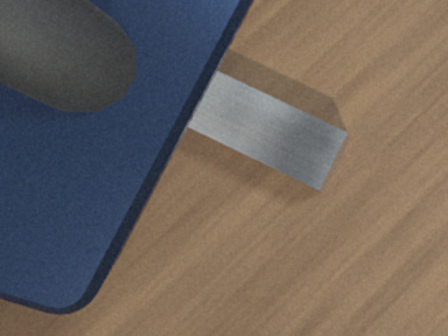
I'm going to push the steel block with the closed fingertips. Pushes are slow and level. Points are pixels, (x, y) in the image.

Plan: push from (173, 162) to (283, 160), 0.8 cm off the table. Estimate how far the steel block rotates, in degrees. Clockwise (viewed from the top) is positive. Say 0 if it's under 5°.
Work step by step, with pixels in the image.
In the image, it goes mostly right.
The center of mass is at (269, 131).
The push's line passes below the center of mass.
Pushing right, below the center of mass, turns it counterclockwise.
Answer: -9
